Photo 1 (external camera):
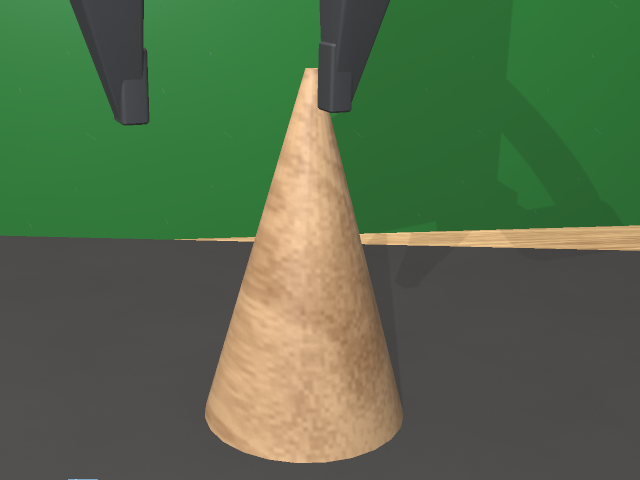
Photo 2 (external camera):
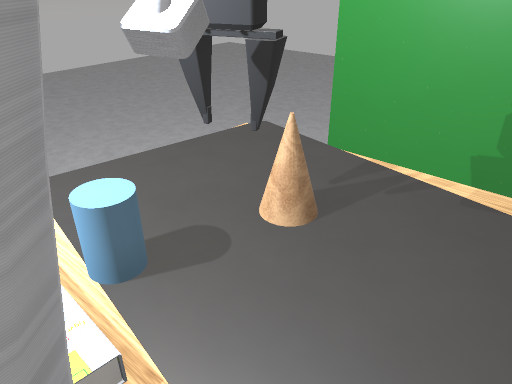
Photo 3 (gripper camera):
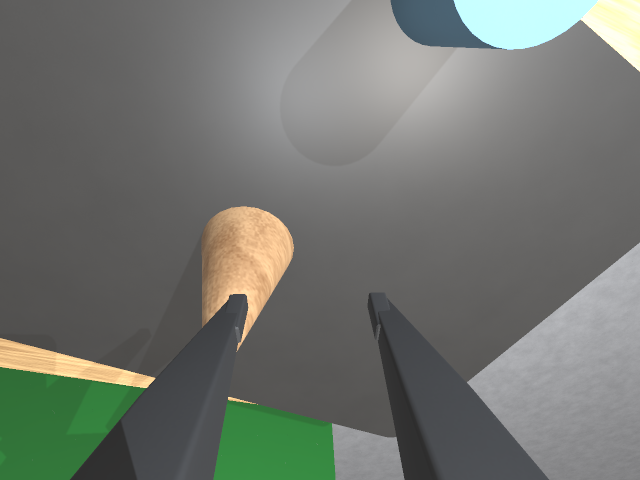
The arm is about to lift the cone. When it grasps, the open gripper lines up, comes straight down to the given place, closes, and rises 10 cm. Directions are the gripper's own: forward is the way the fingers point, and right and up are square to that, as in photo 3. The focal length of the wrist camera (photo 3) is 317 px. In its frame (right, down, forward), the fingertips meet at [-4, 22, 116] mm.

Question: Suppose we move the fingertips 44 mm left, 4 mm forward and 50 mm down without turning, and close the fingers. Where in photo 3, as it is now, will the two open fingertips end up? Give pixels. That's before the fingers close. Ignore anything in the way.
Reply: [162, 377] and [260, 374]

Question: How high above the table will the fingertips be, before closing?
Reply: 105 mm

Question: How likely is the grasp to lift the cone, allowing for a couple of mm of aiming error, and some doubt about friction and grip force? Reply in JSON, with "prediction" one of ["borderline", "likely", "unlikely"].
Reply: {"prediction": "likely"}
